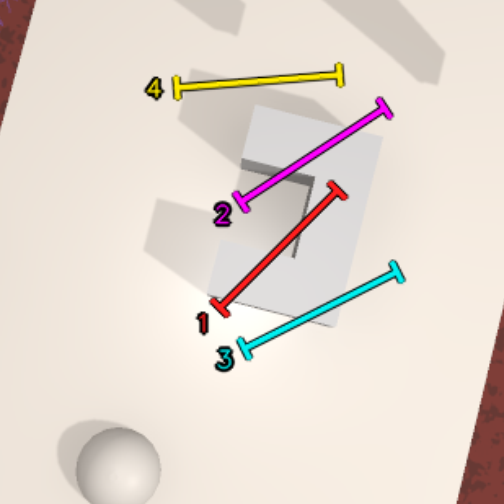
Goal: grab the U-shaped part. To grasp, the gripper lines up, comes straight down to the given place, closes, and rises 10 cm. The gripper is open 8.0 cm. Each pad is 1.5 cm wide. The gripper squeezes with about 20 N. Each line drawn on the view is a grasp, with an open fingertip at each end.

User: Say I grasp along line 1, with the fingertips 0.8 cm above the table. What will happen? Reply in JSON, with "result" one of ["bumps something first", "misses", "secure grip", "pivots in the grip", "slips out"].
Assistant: {"result": "bumps something first"}
